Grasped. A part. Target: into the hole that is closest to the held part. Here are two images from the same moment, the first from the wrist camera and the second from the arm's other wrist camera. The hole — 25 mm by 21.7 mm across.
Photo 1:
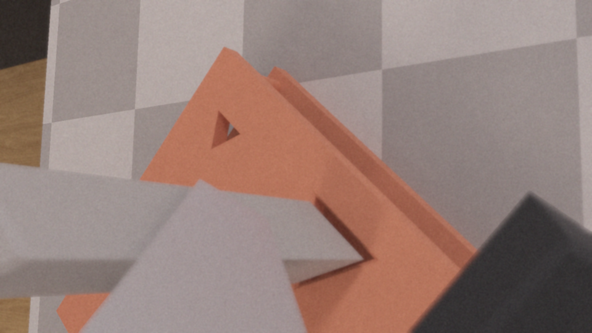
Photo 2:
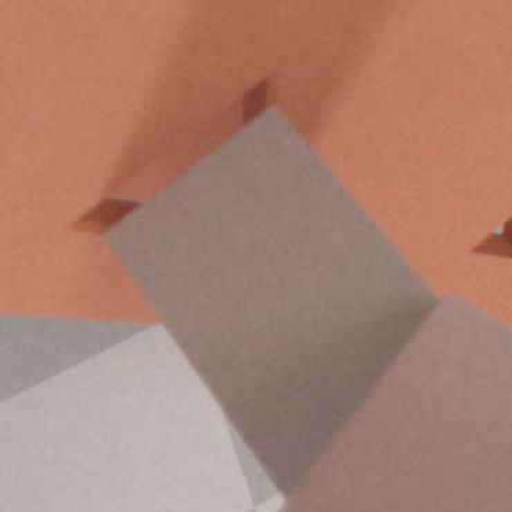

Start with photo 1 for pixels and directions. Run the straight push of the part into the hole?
Yes. It's lined up and straight, so push it straight in.
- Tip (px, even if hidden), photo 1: x=324, y=247
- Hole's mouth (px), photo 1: x=326, y=246
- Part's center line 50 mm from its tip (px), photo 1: x=190, y=244
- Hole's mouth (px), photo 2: x=208, y=186
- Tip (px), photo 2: x=213, y=194
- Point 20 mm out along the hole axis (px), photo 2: x=297, y=301
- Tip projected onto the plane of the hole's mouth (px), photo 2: x=205, y=184
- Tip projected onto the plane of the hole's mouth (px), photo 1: x=327, y=248
